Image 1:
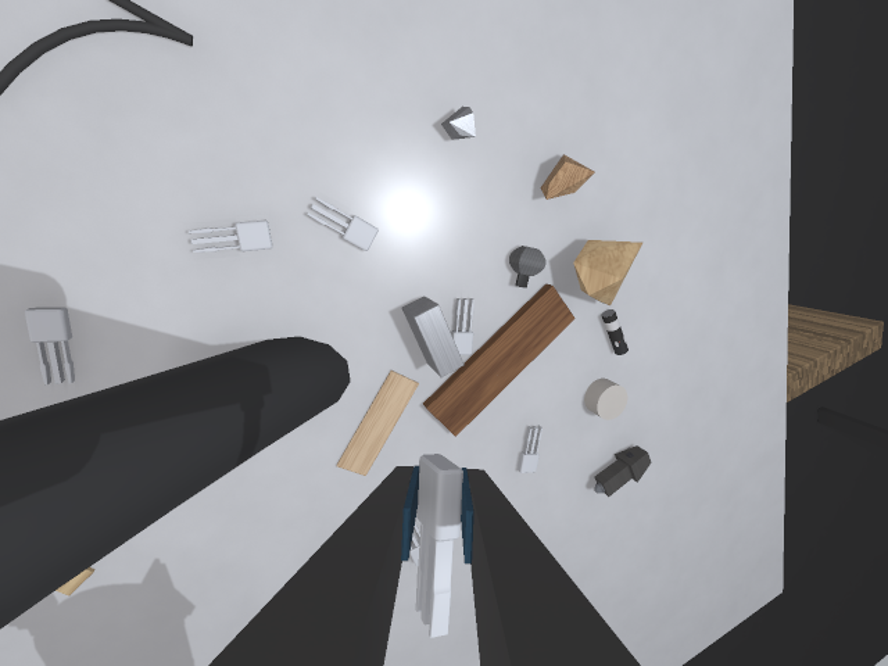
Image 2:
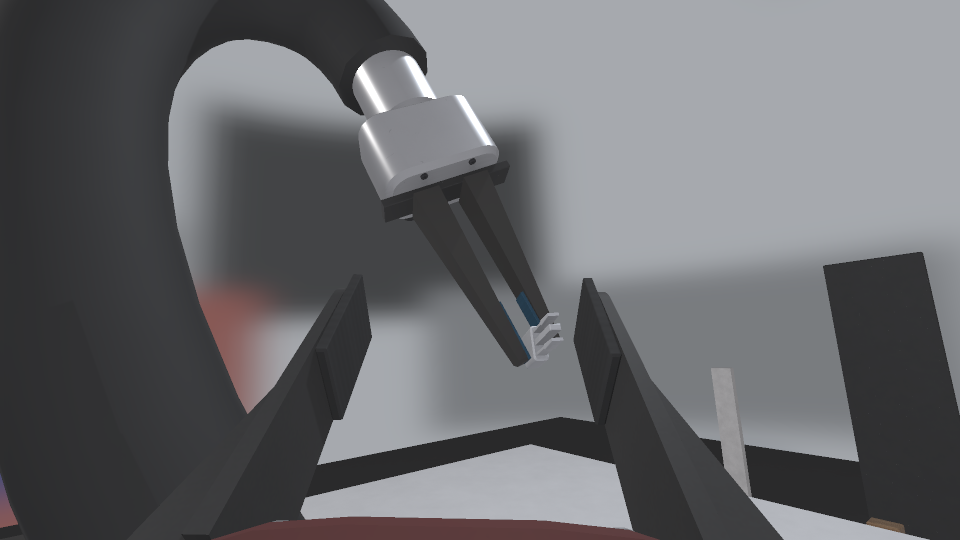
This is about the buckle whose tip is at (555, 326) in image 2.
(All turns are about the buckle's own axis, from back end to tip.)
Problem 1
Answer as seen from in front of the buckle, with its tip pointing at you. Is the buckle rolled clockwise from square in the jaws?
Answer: Yes

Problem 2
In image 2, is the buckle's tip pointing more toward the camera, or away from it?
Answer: Toward

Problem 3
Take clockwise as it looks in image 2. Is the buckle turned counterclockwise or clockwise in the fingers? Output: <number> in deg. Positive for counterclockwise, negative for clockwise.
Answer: -22

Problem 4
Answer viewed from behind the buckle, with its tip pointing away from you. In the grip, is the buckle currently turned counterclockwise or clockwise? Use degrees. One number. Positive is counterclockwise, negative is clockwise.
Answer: 22

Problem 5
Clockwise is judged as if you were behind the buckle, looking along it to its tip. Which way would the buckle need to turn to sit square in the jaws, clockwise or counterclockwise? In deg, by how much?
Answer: Clockwise, 22°
